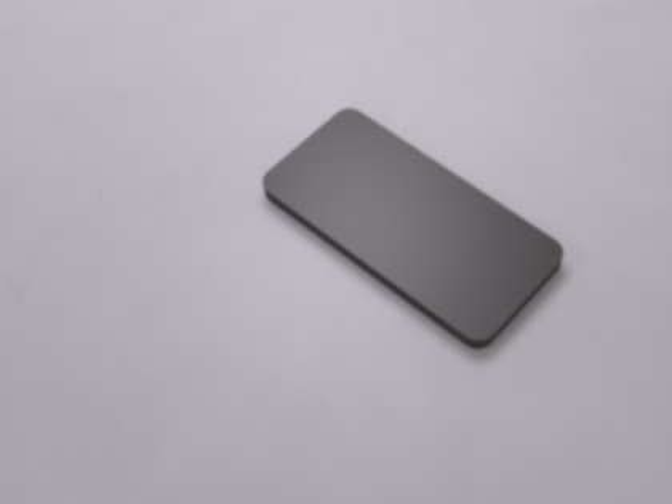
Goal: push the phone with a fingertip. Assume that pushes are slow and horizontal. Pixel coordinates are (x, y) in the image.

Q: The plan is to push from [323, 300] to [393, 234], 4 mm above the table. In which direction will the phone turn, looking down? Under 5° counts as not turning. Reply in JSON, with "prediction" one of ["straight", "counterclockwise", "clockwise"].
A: {"prediction": "straight"}
